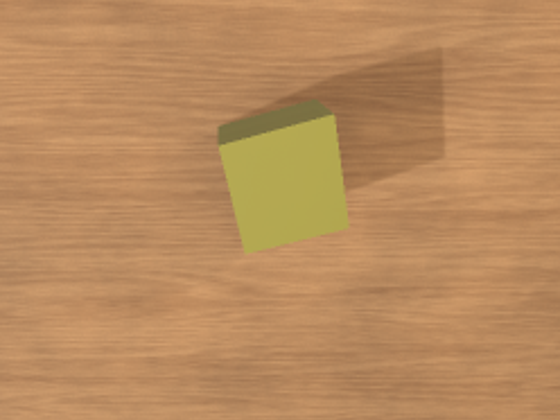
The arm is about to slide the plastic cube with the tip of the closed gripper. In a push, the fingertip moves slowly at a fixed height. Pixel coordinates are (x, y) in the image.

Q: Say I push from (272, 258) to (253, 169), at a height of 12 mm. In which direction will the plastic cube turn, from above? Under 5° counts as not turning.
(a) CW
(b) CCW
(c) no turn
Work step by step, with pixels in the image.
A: In the image, it goes mostly up.
The center of mass is at (280, 175). Projected to the push's height, it's at (278, 170).
The push's line passes left of the center of mass.
Pushing up, left of the center of mass, turns it clockwise.
Answer: a
